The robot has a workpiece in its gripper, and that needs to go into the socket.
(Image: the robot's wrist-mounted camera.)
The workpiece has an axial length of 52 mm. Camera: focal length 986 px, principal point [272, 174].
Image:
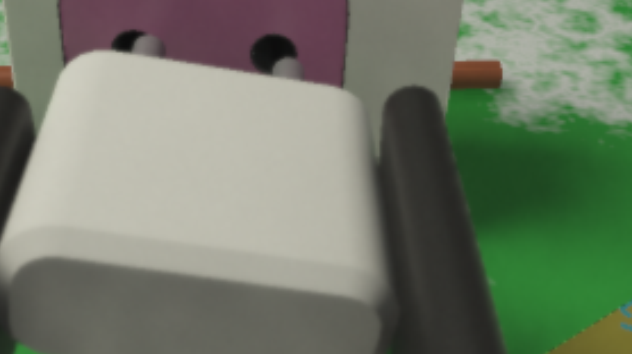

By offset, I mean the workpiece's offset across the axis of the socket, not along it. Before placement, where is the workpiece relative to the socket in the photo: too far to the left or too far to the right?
It's too far to the right.
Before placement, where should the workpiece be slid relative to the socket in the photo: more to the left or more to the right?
It should be slid more to the left.
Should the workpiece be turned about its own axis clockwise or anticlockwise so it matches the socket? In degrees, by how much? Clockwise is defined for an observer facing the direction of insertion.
Anticlockwise, 9°
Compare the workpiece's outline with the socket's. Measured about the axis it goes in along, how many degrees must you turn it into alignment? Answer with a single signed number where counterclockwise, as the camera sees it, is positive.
+9 degrees
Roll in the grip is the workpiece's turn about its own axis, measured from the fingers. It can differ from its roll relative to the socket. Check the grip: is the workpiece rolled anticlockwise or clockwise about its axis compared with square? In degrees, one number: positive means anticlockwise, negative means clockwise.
-10
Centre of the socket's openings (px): [204, 52]
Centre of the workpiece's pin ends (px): [219, 59]
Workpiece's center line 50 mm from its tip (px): [196, 315]
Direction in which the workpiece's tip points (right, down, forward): [0.00, -0.58, 0.81]
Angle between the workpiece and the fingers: 0°
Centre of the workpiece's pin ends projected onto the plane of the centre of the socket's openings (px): [220, 54]
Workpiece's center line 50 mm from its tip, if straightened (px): [196, 315]
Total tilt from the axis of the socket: 0°
